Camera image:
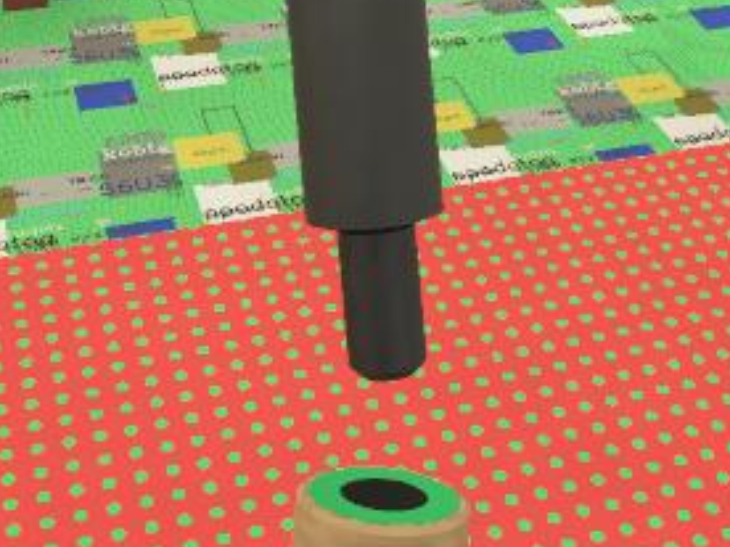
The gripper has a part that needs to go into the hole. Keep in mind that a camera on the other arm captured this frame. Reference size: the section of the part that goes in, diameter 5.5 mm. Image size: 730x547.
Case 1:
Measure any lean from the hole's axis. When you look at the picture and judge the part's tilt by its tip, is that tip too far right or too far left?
The tip is too far right.
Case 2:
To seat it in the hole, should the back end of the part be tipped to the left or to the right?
right
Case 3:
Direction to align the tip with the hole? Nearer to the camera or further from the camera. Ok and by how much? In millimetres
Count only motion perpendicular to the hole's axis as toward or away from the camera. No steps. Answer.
2 mm nearer
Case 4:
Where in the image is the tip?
(388, 372)
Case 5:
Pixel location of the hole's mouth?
(383, 494)
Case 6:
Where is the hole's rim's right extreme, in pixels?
(428, 499)
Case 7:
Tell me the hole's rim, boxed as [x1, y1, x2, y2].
[339, 478, 427, 511]
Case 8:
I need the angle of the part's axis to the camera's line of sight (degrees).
72
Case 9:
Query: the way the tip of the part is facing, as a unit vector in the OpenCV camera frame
[0.09, 1.00, -0.02]
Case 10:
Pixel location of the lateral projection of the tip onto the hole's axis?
(393, 379)
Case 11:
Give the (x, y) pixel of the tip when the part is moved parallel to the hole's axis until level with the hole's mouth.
(379, 485)
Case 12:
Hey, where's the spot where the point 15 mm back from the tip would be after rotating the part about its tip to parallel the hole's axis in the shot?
(407, 155)
